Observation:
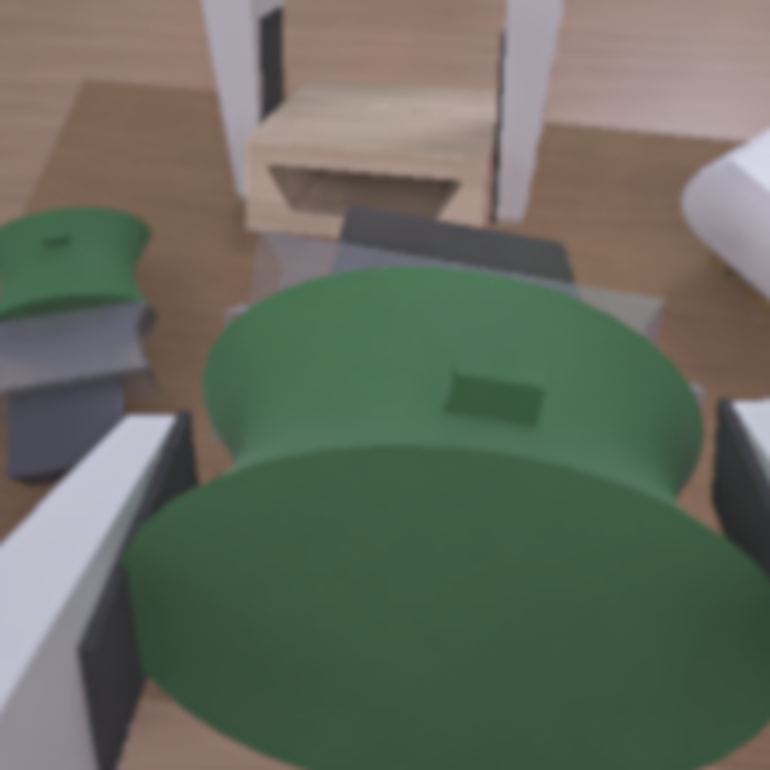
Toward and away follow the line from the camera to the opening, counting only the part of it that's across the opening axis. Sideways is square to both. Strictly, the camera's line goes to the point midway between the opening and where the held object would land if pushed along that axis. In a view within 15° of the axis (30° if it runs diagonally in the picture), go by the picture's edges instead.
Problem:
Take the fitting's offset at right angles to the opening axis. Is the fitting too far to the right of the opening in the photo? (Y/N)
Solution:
Y

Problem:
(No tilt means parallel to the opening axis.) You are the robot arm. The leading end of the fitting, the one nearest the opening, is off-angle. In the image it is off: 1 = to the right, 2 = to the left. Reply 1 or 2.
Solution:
2

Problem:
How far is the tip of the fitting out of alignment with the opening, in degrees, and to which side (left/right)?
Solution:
7 degrees, left

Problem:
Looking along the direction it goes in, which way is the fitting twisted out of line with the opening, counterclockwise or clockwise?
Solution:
It's twisted 9° clockwise out of line.

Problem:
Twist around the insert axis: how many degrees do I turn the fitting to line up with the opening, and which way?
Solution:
9°, counterclockwise

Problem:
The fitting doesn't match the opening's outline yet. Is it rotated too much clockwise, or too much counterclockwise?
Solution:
It's rotated too much clockwise.

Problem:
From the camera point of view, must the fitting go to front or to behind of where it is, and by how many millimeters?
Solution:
To behind, 9 mm

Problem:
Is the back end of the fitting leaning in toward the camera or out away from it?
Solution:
toward

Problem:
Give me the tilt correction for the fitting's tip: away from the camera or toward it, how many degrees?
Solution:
Toward the camera, 4°
